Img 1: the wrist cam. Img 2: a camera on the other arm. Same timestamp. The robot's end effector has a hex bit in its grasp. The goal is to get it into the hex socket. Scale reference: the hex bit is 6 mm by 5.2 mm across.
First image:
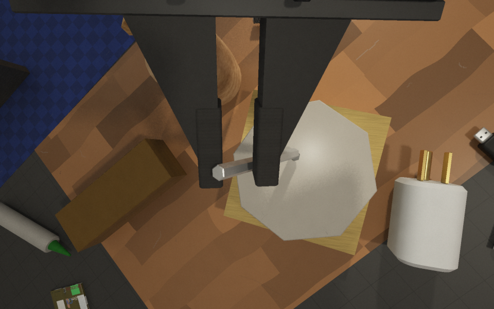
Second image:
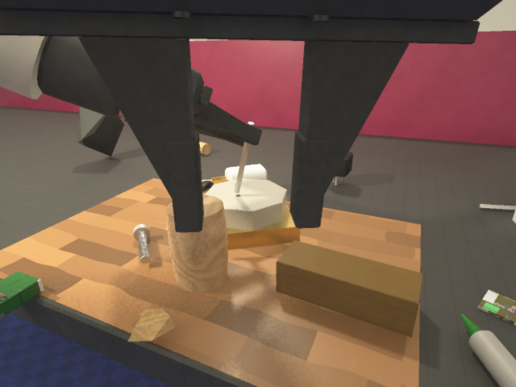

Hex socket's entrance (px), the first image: (294, 155)
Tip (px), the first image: (294, 153)
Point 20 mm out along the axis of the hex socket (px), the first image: (292, 156)
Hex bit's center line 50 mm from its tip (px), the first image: (251, 164)
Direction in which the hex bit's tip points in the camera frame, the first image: [0.51, -0.10, 0.86]
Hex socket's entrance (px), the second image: (238, 195)
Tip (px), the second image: (236, 191)
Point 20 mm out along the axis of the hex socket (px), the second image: (237, 176)
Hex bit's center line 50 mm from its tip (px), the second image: (245, 148)
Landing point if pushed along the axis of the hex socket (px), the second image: (236, 195)
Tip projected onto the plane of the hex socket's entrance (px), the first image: (295, 153)

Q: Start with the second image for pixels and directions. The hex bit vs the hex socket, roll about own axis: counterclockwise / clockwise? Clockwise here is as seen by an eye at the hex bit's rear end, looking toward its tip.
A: Counterclockwise

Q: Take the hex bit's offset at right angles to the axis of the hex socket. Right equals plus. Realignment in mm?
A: 1.7 mm

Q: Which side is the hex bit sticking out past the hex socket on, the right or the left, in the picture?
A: left

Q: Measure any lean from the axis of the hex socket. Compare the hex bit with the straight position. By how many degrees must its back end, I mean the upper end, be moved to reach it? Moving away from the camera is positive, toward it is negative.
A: +15°

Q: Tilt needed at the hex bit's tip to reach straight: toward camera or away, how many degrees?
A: Toward, 15°

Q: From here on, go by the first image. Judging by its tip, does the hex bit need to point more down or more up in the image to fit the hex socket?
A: down

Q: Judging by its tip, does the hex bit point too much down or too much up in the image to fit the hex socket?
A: up
